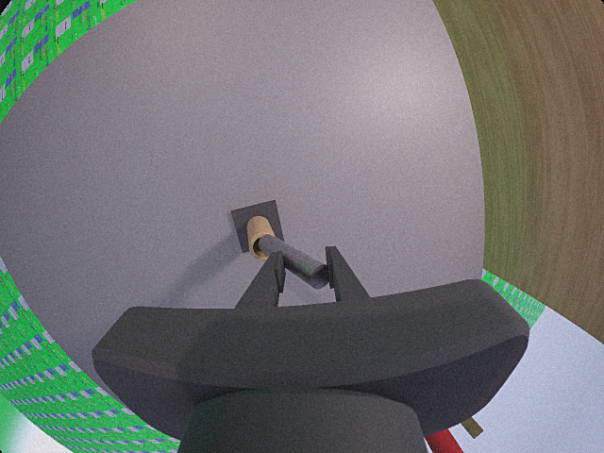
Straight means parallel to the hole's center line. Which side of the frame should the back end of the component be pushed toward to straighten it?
Left
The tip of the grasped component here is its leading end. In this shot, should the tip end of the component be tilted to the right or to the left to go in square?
It should be tilted to the right.
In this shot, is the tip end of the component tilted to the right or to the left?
It's tilted to the left.
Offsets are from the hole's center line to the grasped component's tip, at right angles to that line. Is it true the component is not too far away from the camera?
Yes
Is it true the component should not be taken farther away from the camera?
No
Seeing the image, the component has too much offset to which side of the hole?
The right
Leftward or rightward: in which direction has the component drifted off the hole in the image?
Rightward
